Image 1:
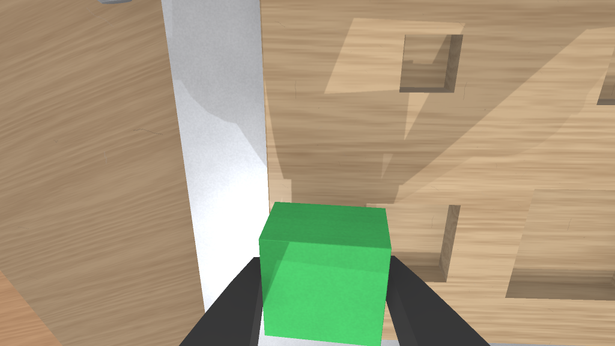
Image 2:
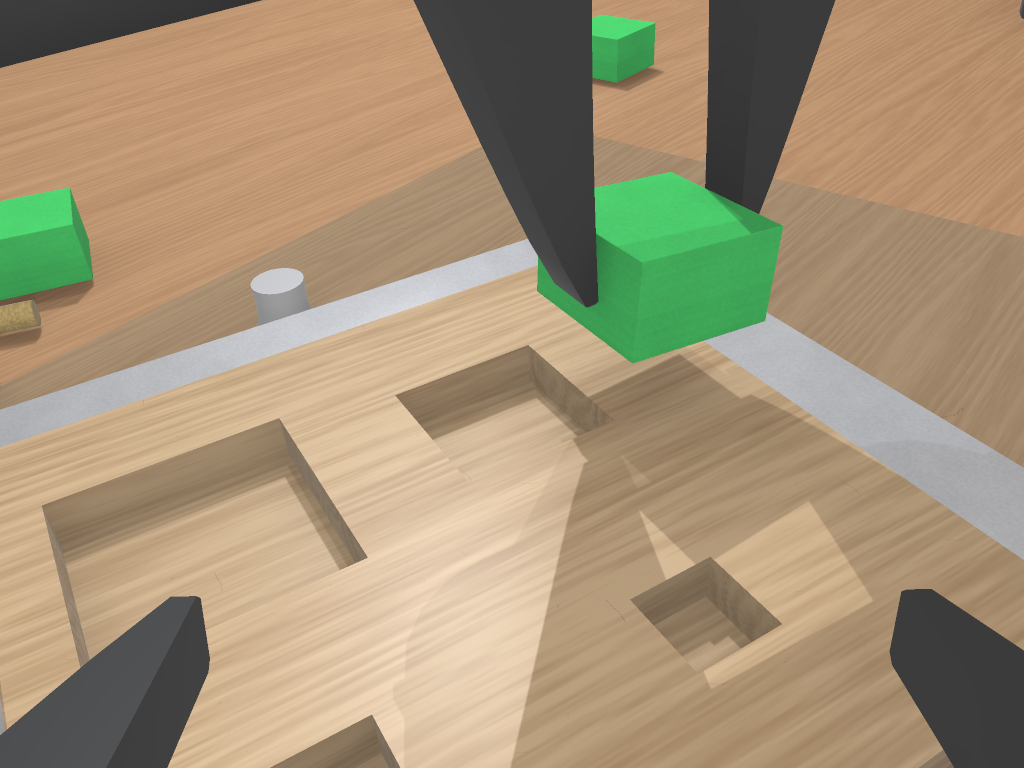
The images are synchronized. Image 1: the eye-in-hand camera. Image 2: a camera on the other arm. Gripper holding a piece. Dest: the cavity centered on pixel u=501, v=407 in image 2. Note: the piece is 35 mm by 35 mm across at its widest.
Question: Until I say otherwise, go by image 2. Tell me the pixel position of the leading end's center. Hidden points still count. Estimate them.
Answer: (648, 306)

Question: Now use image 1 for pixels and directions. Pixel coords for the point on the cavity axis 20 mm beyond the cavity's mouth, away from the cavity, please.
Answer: (419, 277)

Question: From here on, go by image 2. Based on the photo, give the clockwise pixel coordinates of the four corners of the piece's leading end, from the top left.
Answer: (536, 291), (660, 259), (765, 321), (632, 364)

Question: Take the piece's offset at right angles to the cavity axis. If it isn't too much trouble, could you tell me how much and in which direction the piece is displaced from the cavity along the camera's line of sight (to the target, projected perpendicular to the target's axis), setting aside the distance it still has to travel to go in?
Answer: 9 mm away from the camera

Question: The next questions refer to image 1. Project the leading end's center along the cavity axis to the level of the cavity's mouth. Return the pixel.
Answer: (327, 219)

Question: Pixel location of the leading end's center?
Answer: (327, 250)

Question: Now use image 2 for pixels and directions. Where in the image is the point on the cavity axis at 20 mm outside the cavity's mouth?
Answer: (496, 332)

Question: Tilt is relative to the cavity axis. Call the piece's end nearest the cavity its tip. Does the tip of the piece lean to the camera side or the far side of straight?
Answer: It leans to the camera side, by 3°.

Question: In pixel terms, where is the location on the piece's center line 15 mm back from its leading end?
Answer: (655, 242)

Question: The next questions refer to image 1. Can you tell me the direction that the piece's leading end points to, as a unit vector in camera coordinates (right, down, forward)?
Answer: [0.12, -0.40, 0.91]

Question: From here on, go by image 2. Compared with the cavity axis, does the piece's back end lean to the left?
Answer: no

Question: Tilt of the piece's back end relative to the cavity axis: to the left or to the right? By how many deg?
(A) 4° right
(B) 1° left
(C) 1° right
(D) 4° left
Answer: A

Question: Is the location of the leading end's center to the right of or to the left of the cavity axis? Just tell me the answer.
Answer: right

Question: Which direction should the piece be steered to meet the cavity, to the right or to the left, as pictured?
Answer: It should be steered to the left.

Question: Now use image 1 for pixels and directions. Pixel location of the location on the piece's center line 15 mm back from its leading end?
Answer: (324, 280)

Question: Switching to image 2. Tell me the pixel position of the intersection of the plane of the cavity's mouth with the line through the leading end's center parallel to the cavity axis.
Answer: (644, 382)

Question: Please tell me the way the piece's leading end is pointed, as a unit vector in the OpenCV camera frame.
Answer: [-0.02, 0.84, 0.54]

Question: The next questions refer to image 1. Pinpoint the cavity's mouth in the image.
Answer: (407, 244)
